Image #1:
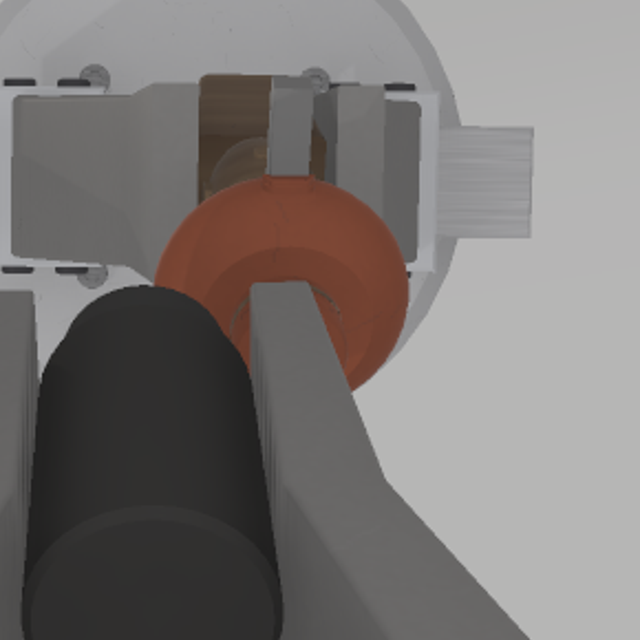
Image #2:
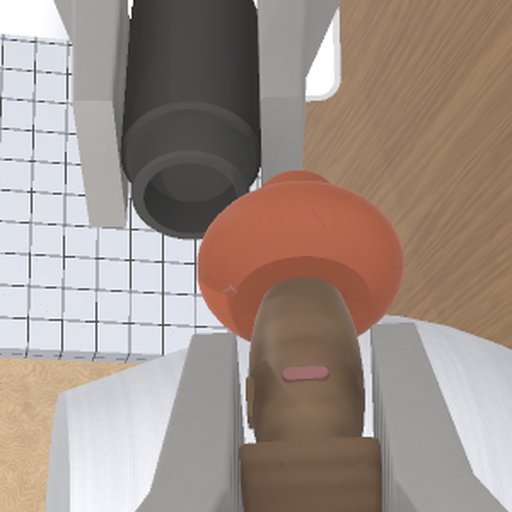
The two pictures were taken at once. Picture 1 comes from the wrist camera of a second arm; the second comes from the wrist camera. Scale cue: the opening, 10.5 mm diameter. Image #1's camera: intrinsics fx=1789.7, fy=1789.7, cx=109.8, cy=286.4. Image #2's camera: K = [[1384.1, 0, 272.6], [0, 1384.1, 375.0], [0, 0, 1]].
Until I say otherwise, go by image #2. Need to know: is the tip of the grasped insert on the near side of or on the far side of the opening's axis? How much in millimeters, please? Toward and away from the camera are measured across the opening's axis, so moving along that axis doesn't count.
Near side, 1.5 mm
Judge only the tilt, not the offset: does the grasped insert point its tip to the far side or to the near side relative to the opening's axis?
Near side
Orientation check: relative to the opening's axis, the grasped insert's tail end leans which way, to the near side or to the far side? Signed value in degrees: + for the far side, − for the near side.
+2
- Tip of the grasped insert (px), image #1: [291, 357]
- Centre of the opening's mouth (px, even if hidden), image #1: [144, 358]
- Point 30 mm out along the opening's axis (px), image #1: [139, 210]
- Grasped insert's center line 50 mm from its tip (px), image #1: [249, 124]
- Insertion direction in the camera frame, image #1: [0.00, 0.43, -0.90]
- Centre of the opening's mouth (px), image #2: [190, 199]
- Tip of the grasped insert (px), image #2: [296, 200]
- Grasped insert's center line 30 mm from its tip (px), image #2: [307, 415]
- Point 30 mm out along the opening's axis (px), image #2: [186, 404]
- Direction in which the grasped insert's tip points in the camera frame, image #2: [-0.02, -0.77, 0.63]
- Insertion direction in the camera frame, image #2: [-0.03, -0.75, 0.66]
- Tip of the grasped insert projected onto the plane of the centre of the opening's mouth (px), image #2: [296, 187]
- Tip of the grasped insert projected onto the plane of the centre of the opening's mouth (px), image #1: [293, 369]
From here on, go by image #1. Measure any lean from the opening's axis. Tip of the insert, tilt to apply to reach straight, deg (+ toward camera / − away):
2°
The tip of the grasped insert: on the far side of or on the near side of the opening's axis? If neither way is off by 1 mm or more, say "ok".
Far side
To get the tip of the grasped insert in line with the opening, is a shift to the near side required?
Yes
